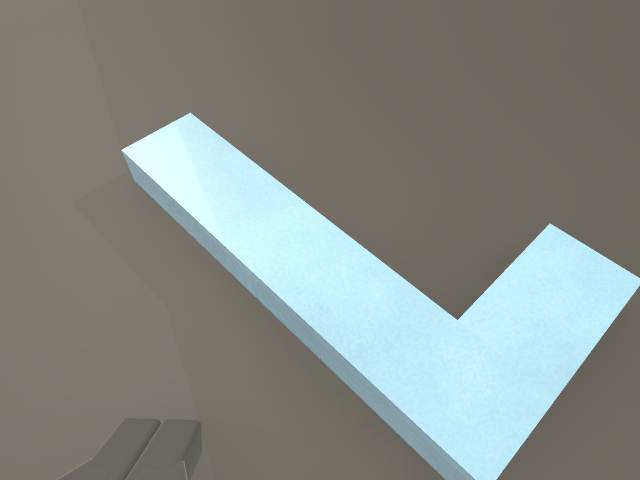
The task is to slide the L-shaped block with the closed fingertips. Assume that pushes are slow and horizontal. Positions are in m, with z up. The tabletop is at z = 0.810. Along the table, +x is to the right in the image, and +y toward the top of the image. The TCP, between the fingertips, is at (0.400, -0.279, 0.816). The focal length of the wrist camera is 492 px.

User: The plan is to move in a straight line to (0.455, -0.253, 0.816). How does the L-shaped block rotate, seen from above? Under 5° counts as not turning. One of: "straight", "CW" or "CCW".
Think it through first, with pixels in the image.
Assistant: The push goes from (162, 437) to (397, 334).
In the image, it goes mostly right.
The center of mass is at (355, 276).
The push's line passes below the center of mass.
Pushing right, below the center of mass, turns it counterclockwise.
Answer: CCW
